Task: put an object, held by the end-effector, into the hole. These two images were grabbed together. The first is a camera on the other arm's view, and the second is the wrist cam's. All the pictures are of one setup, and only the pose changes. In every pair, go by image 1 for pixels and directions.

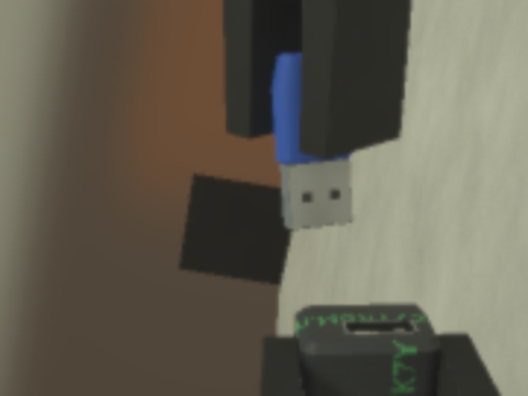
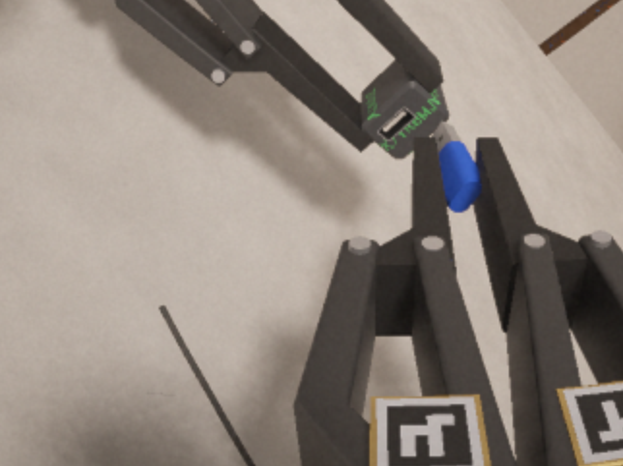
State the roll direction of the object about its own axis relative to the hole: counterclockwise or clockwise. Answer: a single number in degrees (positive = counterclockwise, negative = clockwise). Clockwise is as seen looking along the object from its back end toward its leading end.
+13
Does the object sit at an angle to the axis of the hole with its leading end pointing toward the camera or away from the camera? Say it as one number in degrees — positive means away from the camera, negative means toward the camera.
-7
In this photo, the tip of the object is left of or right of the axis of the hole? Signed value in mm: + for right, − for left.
-11.9
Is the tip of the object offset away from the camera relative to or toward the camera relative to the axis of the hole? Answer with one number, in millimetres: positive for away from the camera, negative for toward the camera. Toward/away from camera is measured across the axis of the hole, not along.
+3.5
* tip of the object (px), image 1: (318, 224)
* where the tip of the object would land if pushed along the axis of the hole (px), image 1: (316, 317)
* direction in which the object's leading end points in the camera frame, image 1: [0.07, 0.99, 0.09]

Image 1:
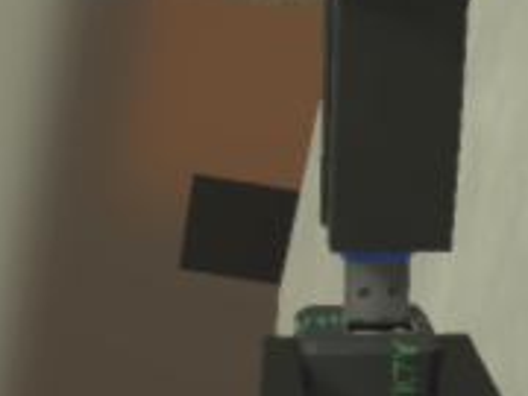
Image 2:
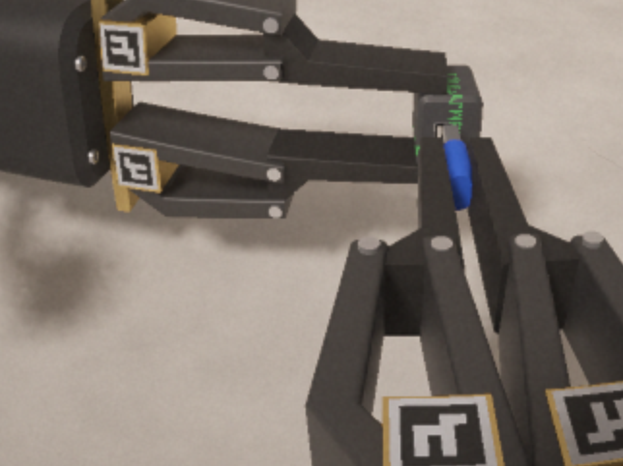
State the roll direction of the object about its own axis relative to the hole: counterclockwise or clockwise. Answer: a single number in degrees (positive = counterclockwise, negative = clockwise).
0
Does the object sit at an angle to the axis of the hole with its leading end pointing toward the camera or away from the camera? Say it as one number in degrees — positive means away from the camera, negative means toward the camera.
+1
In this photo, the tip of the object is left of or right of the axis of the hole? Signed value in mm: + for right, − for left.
-0.9
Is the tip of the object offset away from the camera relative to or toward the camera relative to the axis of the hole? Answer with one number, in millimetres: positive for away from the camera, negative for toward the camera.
+2.0
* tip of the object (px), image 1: (375, 315)
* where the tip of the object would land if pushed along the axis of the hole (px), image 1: (375, 322)
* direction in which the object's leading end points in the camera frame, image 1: [0.03, 0.97, 0.23]

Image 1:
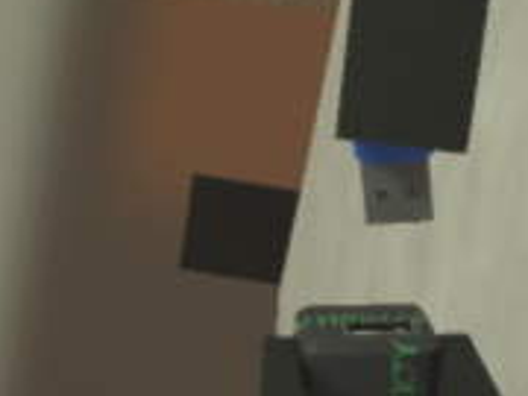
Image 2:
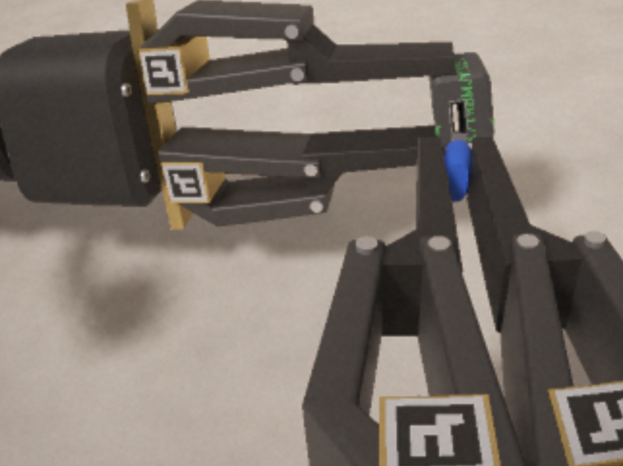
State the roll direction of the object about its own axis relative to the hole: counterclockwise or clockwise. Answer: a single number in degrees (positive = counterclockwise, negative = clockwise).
-13
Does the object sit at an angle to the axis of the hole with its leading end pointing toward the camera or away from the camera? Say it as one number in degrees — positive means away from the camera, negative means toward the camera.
+7
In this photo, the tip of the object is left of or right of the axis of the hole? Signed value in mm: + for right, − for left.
+2.7
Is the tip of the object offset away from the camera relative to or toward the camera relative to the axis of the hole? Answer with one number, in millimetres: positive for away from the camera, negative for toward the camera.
-2.3
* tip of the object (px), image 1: (400, 218)
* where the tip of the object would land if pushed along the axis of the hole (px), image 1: (394, 332)
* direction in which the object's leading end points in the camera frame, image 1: [0.14, 0.94, 0.32]

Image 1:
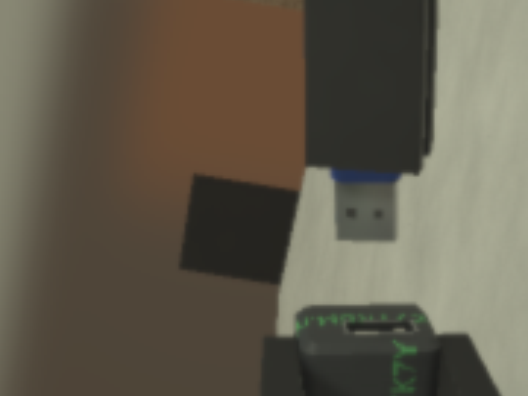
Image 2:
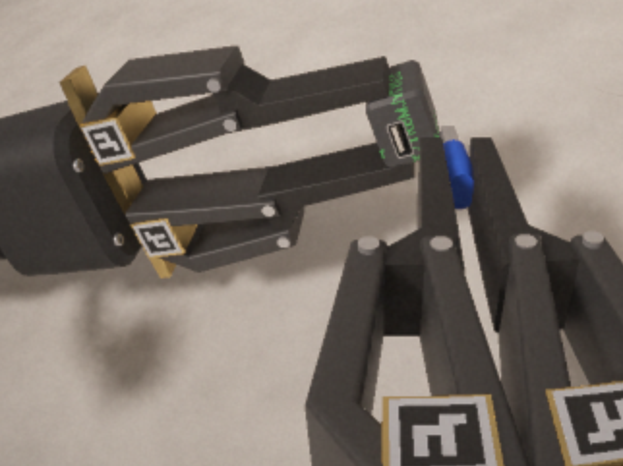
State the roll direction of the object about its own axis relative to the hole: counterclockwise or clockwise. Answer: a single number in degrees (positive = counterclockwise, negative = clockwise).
-19
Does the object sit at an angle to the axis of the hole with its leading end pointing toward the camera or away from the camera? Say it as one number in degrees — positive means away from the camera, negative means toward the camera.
-2
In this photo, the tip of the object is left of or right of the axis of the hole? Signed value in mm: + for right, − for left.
-3.1
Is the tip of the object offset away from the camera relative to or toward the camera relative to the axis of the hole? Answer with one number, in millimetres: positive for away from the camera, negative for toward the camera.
+14.6
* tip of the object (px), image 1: (367, 238)
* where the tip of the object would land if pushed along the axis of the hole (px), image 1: (365, 296)
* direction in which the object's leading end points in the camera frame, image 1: [0.05, 0.98, 0.17]

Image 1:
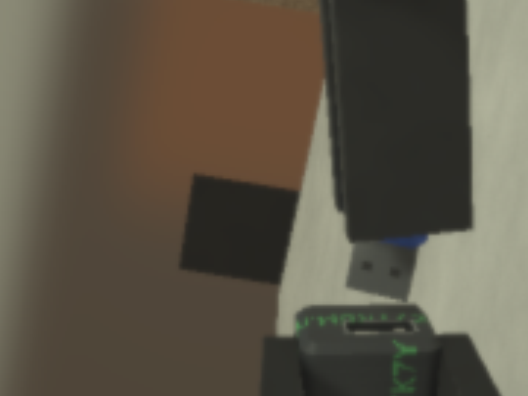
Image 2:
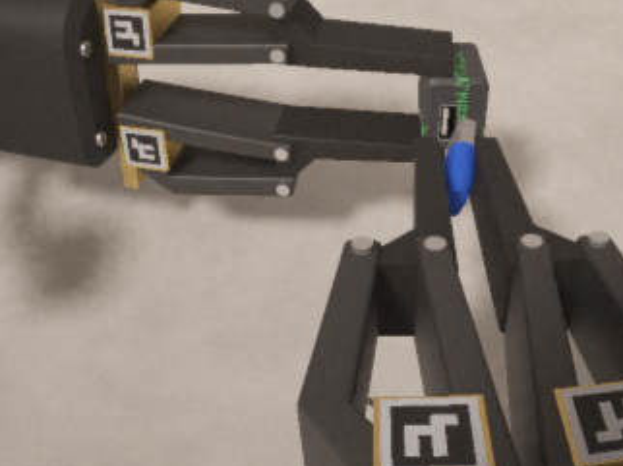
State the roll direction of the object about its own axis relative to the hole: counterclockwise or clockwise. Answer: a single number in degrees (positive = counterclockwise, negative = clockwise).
-18
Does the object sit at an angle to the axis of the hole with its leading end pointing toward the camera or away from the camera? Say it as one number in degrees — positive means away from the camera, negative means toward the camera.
+9
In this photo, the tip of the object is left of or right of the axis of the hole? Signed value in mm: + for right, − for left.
-0.8
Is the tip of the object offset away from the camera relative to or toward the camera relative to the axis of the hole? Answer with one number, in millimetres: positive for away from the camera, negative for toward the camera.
+3.6
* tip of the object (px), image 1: (377, 289)
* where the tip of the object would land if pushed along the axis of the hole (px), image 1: (376, 318)
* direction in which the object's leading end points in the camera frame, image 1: [-0.12, 0.92, 0.38]

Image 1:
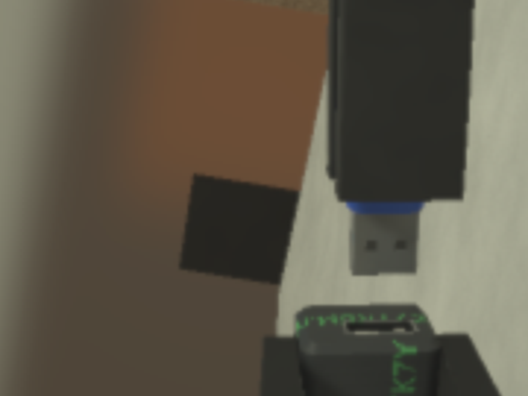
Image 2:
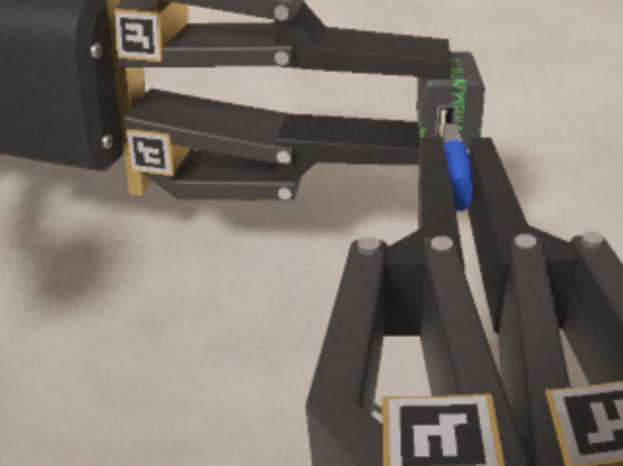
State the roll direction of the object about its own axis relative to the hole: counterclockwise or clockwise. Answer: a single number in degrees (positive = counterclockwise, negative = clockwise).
0
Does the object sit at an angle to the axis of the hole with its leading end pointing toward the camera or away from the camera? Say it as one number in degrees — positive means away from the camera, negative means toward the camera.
0
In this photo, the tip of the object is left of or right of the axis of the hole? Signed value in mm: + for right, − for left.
0.0
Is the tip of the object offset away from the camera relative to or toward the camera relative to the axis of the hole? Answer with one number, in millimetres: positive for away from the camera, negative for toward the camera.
0.0
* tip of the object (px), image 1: (382, 270)
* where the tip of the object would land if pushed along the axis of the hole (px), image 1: (379, 326)
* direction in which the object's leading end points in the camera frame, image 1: [0.00, 0.98, 0.22]
